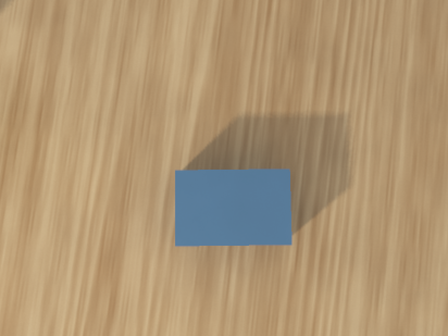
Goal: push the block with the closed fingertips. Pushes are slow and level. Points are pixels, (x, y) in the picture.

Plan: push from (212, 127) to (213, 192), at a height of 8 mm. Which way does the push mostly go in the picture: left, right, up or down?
down

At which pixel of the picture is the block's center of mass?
(231, 207)

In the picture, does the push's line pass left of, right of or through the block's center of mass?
Left of it

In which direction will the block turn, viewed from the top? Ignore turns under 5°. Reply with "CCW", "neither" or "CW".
CCW
